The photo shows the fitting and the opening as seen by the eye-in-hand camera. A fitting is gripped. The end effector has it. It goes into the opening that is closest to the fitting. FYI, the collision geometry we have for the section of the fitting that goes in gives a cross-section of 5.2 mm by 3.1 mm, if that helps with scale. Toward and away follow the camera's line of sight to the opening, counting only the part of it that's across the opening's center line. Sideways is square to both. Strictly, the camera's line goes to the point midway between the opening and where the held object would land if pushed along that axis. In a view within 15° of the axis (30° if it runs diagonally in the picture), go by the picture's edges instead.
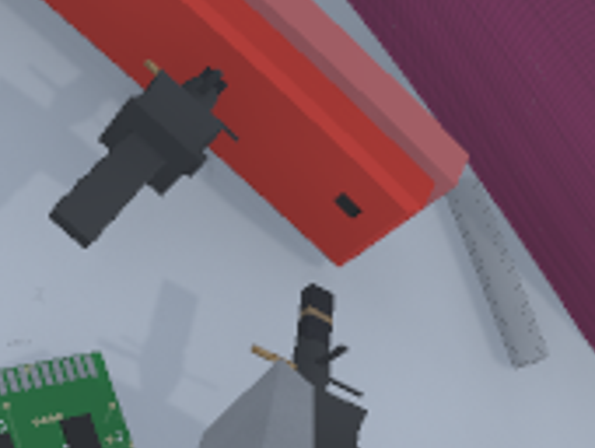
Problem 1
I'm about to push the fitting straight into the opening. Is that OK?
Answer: No. Swing the fitting's tail end 19° left and 4° closer to the camera, pivoting on its tip. Move the fitting 3 mm left. Then slide it straight in.

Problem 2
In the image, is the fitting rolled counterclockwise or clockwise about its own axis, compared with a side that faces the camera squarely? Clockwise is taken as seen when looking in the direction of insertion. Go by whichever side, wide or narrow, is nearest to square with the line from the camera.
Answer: clockwise

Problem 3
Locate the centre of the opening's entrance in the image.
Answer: (347, 205)

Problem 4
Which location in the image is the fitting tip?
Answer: (318, 292)

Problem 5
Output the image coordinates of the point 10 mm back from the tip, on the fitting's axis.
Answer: (313, 339)

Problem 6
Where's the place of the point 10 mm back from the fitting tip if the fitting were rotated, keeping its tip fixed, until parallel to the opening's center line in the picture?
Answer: (297, 329)

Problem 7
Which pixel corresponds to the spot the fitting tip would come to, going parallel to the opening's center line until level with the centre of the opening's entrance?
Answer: (363, 213)
